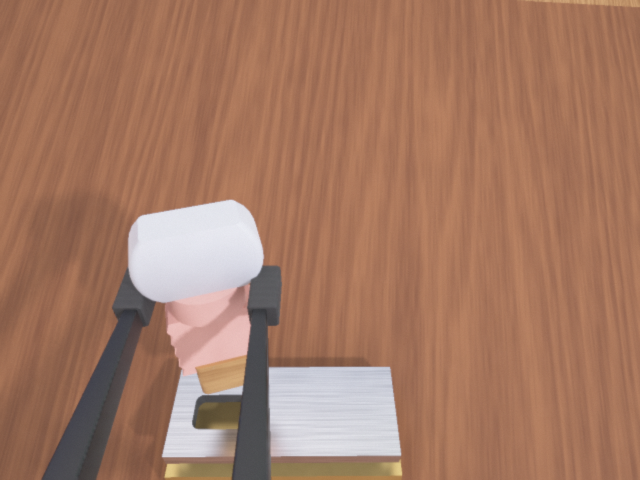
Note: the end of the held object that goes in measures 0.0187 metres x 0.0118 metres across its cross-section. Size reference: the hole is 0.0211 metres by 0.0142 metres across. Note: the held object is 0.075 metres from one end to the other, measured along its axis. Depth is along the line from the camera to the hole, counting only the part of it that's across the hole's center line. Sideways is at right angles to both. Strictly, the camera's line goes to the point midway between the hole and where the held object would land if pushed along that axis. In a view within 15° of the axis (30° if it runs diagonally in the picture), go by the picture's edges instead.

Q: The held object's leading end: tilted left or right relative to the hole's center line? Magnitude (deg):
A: 0°
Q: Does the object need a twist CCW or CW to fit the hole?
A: It needs a 16° twist CW.
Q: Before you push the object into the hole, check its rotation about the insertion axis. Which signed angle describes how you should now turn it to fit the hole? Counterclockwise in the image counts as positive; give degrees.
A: -16°
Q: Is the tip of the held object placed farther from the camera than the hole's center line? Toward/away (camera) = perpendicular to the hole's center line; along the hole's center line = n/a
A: Yes
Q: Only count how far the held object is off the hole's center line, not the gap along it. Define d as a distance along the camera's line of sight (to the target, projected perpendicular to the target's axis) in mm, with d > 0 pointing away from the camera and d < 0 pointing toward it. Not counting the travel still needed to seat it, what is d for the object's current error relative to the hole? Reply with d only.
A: 0.7
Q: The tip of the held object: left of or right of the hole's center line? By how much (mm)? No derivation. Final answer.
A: Right, 5.7 mm
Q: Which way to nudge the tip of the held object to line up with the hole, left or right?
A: Left
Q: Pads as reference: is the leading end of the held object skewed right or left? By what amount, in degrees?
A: 0°
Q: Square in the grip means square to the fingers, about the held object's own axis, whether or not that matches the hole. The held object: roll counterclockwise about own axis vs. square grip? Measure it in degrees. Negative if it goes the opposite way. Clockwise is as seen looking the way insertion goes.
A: +16
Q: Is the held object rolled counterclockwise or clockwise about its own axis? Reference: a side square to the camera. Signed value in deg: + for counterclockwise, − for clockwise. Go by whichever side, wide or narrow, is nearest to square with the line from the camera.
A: -4
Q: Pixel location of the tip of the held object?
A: (227, 375)
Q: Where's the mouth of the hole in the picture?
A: (220, 411)
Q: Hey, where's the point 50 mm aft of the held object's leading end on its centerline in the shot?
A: (204, 284)
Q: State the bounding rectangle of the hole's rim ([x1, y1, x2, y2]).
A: [190, 394, 249, 429]
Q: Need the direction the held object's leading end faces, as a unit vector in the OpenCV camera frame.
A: [0.00, 0.72, 0.69]
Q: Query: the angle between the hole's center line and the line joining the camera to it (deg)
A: 29°
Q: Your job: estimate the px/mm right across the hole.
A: 2.7
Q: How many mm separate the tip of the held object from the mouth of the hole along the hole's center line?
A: 22.0 mm
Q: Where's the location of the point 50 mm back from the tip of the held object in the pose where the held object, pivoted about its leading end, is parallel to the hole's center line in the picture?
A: (204, 284)
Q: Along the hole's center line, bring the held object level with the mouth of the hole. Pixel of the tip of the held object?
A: (234, 405)
